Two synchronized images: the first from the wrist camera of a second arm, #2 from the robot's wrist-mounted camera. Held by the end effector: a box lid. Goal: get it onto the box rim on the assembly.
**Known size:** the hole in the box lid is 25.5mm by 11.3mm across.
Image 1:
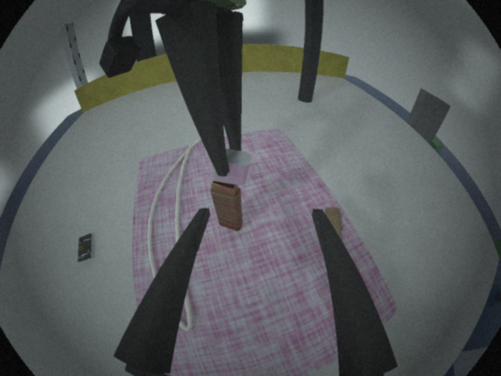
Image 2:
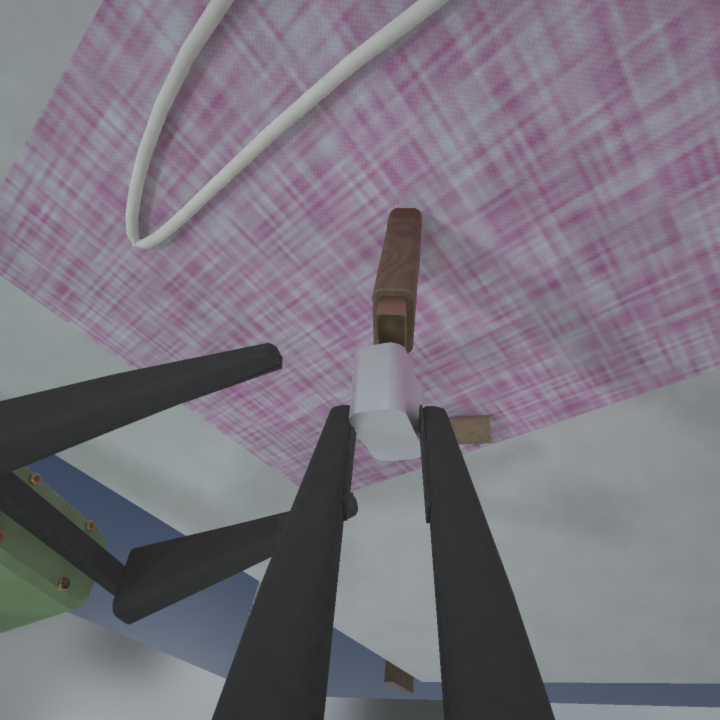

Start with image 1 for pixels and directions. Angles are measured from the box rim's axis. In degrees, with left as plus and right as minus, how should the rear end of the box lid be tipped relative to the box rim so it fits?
+11°
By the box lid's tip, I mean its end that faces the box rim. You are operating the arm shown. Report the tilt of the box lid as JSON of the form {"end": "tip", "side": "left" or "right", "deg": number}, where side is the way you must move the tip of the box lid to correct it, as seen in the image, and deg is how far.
{"end": "tip", "side": "right", "deg": 11}
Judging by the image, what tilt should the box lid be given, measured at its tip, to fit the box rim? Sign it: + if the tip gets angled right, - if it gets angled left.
11°
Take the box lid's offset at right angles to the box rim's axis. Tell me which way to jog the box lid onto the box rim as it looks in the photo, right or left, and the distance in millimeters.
Left, 4.4 millimeters
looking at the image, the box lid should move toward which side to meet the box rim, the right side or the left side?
the left side
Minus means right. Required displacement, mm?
4.4 mm
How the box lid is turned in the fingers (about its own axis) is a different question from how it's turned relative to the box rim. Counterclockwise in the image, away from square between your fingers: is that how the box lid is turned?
Yes
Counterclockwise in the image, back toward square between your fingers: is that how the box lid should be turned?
No
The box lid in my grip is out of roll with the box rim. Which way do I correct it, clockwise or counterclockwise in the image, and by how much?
Clockwise, by 15°.
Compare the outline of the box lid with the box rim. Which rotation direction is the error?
Counterclockwise
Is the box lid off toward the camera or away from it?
toward
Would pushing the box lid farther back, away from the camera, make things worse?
No
